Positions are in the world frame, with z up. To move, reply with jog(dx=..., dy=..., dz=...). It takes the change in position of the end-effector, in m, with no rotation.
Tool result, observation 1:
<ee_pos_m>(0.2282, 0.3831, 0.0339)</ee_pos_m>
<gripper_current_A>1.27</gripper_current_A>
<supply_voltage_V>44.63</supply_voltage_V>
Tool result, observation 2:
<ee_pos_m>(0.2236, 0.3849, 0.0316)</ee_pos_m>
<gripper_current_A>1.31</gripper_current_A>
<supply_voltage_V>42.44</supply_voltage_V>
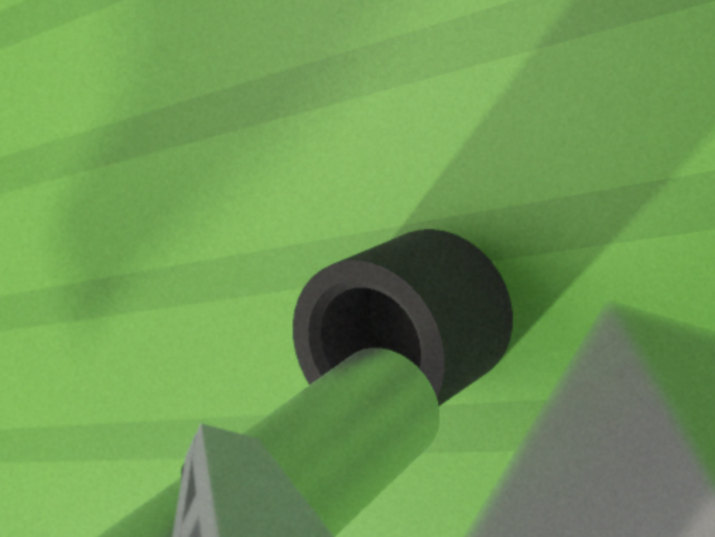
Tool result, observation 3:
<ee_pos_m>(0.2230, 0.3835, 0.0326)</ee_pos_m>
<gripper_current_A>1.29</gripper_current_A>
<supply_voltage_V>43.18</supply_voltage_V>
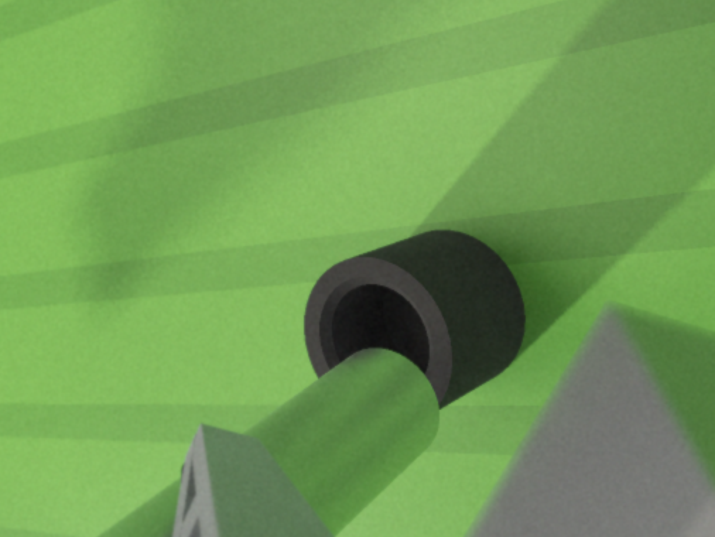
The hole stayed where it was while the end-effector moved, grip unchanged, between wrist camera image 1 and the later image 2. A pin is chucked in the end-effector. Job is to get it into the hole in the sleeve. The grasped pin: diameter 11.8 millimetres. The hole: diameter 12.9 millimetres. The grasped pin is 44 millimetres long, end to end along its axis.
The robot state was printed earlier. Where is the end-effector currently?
(0.2230, 0.3835, 0.0326)
